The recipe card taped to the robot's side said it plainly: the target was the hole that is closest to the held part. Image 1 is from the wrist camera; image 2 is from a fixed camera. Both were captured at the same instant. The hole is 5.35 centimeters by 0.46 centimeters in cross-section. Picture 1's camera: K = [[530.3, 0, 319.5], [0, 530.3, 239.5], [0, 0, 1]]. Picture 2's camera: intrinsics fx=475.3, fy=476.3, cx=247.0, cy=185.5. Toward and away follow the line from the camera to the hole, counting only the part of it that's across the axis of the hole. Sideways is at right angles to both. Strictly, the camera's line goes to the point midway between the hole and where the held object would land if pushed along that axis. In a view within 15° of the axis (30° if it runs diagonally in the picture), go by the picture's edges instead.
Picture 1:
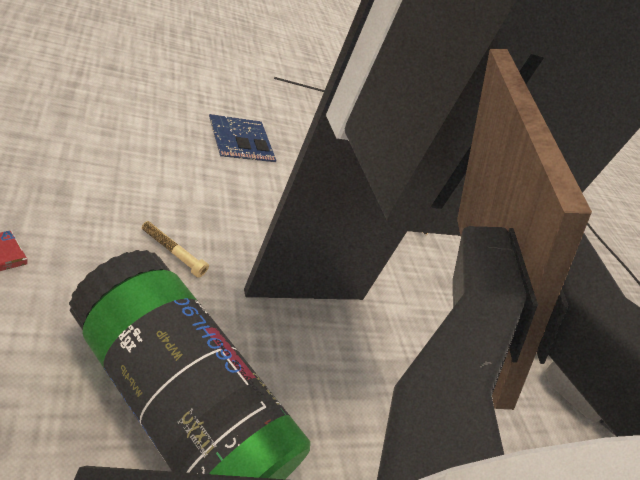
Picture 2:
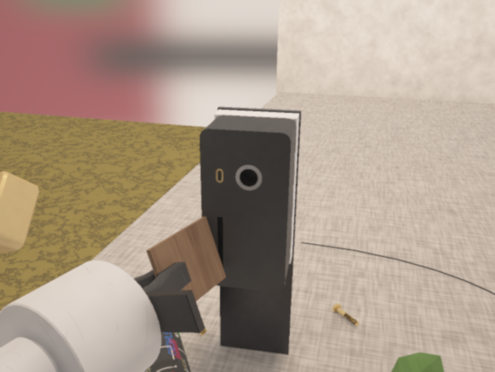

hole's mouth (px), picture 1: x=481, y=140
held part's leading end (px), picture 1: x=479, y=143
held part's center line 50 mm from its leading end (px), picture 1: x=516, y=266
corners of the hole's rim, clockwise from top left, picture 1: x=531, y=53, x=544, y=57, x=441, y=208, x=430, y=207
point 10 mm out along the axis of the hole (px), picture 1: x=497, y=162
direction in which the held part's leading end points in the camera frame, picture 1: [0.08, -0.64, 0.76]
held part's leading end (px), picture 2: x=214, y=247
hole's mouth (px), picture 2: x=220, y=246
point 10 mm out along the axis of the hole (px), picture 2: x=217, y=252
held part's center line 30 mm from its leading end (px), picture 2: x=191, y=262
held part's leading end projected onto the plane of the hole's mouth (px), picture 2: x=215, y=244
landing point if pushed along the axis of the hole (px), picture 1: x=472, y=134

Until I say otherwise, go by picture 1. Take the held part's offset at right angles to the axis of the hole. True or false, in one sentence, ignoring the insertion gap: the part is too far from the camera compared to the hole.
False, it is not too far from the camera.

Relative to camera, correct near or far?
Far

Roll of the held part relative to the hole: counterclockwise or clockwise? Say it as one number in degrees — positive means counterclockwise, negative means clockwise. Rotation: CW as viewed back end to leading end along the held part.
21

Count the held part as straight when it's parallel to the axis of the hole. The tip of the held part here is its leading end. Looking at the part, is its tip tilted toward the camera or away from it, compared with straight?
away

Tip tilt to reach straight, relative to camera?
18° toward the camera.

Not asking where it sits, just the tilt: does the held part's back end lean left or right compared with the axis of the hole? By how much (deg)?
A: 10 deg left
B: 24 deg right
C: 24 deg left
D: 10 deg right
A

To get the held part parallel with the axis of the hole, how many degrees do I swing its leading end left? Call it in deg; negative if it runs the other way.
10

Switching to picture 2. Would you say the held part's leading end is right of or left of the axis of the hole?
left

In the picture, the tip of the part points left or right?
right
